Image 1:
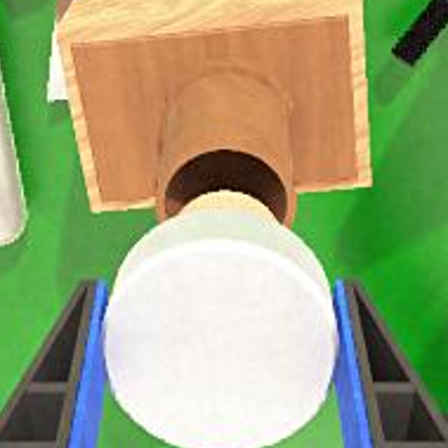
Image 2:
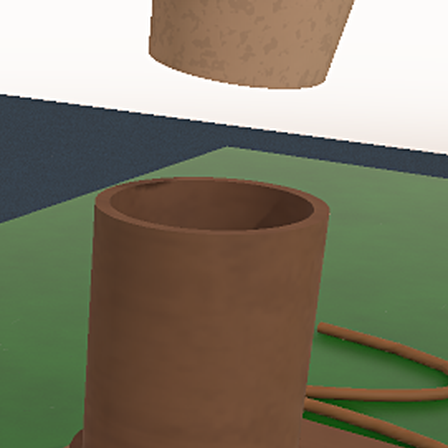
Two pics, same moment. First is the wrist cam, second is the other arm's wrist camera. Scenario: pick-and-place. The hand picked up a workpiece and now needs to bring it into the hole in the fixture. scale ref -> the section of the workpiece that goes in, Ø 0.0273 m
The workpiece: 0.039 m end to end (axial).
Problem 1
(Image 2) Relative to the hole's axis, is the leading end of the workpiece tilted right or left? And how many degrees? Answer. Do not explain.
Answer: 7.3° left
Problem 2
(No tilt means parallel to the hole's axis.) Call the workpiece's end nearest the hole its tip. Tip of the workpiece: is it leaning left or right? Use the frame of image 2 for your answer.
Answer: Left.
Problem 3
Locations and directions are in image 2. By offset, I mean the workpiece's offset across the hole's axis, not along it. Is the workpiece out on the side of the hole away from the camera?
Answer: No
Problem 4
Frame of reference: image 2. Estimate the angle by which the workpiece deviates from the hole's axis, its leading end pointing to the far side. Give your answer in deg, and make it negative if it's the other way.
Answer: 4.2
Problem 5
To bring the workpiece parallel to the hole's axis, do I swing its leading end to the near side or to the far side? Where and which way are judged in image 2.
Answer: near side
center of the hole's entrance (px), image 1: (225, 204)
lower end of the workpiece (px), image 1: (225, 244)
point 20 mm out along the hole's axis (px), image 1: (224, 256)
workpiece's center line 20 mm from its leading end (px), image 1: (222, 294)
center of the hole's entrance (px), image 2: (210, 203)
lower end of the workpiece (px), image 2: (236, 63)
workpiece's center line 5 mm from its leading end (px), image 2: (244, 24)
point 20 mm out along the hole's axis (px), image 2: (224, 53)
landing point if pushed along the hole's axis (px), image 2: (222, 206)
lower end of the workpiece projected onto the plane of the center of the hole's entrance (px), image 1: (226, 196)
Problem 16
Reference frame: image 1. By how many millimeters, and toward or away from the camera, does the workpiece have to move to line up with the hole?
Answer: 2.2 mm away from the camera.
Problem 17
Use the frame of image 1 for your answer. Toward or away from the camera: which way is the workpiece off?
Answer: Toward the camera
